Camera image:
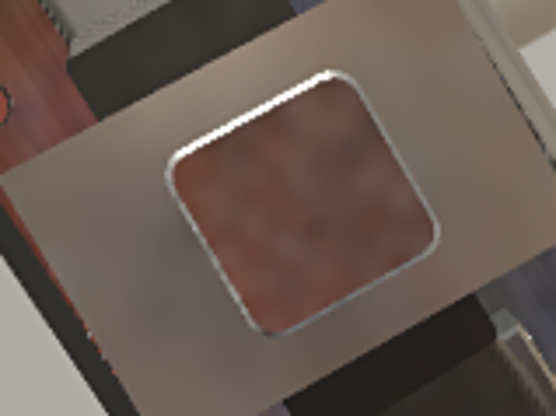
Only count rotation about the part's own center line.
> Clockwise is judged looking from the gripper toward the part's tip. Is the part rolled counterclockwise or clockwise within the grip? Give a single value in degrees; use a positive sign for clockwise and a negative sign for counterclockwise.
-2

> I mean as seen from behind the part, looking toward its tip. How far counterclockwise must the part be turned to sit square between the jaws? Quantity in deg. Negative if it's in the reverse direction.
-2

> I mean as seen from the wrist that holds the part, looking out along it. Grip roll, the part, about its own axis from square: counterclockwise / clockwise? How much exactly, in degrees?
2 deg counterclockwise

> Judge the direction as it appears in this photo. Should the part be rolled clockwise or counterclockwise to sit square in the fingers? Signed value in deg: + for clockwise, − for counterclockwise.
-2
